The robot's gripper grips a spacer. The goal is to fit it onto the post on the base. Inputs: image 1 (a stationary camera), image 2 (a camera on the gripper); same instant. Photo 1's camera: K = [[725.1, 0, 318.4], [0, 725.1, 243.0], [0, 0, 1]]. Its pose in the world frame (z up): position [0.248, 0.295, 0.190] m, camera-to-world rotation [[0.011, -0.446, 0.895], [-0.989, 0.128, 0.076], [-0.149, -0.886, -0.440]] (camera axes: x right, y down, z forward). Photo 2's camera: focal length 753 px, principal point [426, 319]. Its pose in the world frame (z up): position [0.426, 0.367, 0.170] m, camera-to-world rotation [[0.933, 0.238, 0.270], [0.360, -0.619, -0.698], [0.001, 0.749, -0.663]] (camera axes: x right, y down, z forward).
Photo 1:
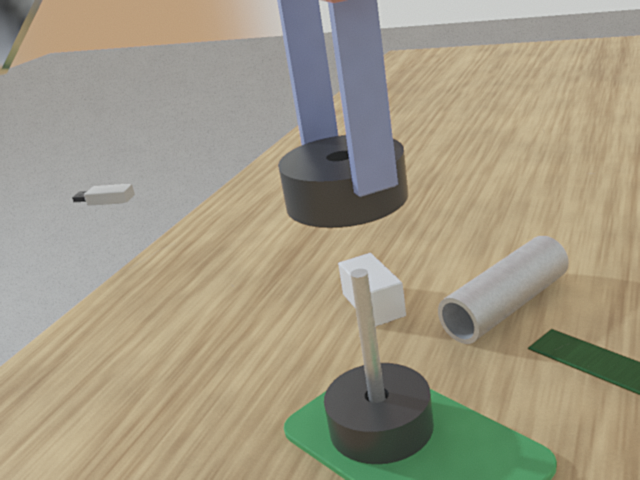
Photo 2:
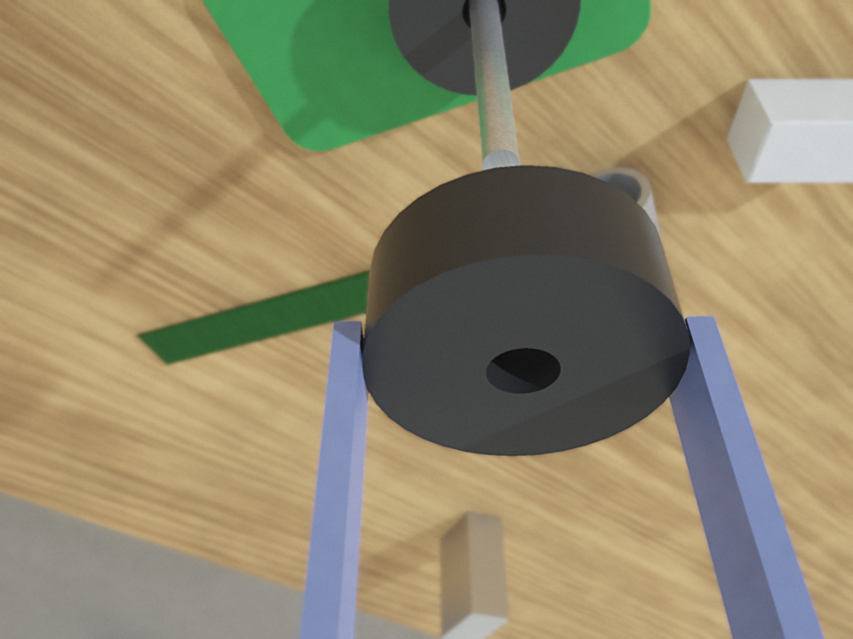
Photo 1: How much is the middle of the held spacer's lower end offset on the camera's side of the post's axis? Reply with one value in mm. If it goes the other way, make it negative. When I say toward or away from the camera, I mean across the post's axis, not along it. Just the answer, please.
0.2
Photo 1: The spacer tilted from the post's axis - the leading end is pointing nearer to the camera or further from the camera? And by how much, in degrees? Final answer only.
0.6° further
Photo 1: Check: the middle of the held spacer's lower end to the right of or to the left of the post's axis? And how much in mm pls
0.6 mm left
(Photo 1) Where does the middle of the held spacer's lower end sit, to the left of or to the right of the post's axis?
Left
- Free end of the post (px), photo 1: [359, 272]
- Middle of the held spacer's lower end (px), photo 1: [346, 200]
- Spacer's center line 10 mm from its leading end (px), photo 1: [342, 172]
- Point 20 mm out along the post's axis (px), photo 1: [351, 219]
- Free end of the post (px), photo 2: [501, 165]
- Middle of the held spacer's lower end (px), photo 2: [514, 282]
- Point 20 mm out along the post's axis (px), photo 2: [510, 250]
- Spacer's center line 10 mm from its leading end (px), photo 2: [519, 337]
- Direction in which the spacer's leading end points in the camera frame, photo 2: [0.01, -0.75, 0.66]
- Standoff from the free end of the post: 27.0 mm
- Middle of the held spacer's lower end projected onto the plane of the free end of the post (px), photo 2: [501, 161]
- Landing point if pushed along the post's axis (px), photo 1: [357, 273]
